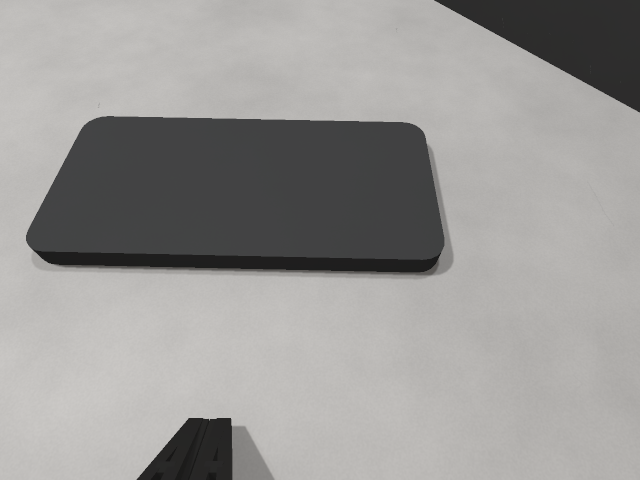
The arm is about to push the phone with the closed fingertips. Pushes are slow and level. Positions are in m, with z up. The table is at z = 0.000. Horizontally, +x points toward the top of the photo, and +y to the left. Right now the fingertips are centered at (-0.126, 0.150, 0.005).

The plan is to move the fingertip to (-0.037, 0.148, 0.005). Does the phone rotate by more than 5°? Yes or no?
No

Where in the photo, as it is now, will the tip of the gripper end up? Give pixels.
(246, 194)
